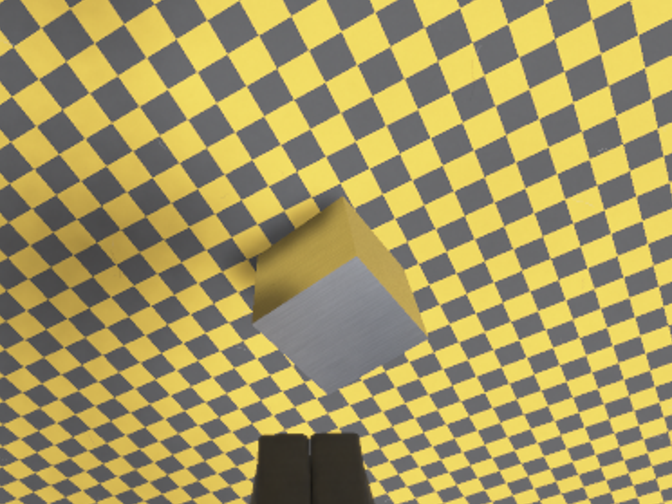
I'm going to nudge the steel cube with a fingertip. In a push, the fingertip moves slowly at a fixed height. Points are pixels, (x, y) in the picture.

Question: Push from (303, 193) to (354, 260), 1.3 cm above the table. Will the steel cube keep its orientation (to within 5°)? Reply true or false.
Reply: false
